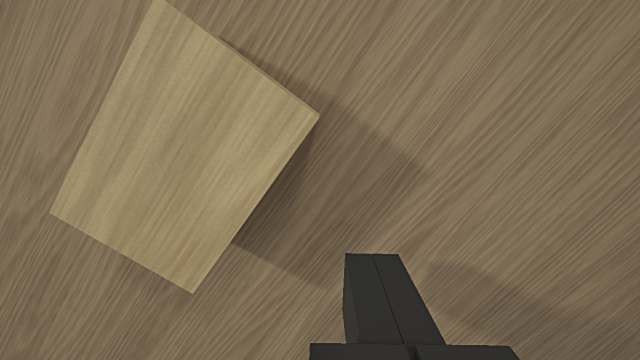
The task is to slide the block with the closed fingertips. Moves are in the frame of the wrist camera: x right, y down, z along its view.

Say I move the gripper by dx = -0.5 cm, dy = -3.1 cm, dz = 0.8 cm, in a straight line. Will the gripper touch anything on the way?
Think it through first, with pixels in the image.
Path of the gripper's tip: [368, 279] to [351, 194]
Height above the table: 3.1 cm to 1.5 cm
Nothing is in the way.
Answer: No.

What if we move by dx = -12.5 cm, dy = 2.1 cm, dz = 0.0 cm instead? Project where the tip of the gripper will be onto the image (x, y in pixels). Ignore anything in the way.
[30, 336]
